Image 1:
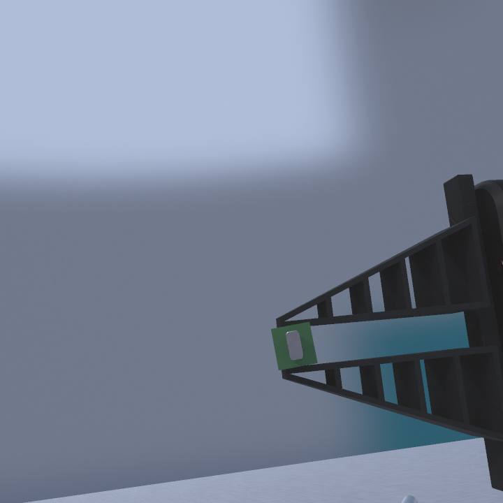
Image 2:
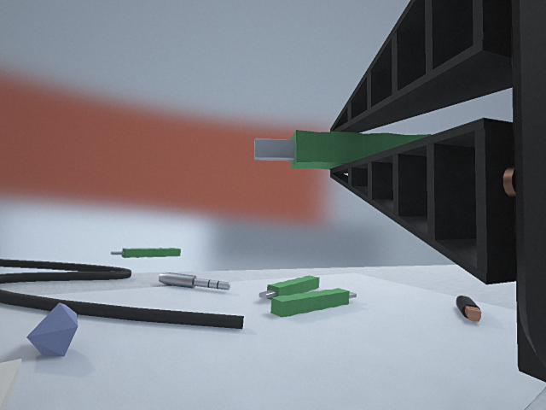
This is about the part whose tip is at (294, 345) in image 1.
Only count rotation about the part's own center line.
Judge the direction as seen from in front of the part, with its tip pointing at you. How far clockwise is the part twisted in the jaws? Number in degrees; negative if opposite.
-4.6
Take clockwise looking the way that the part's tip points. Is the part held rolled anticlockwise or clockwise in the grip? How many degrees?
4.6° clockwise
